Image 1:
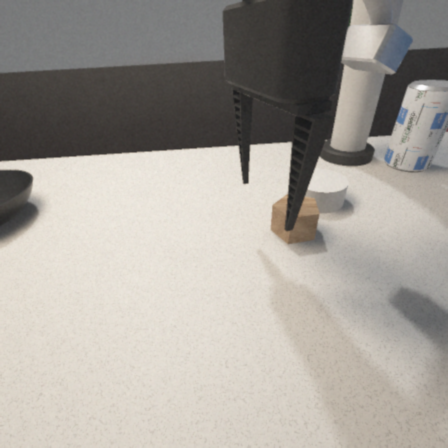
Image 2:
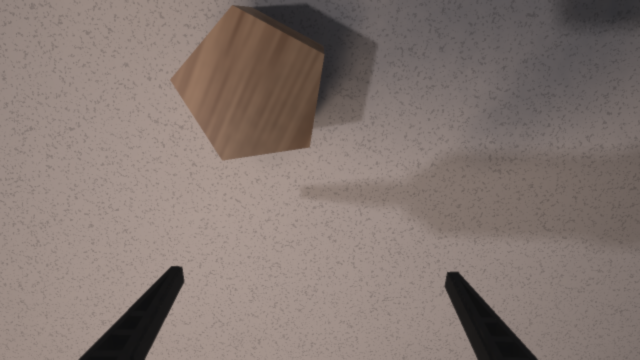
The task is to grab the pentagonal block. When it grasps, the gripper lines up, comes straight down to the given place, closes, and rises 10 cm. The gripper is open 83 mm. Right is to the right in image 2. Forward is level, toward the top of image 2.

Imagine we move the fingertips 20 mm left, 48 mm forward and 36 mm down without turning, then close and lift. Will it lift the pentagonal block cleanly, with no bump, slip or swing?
Yes
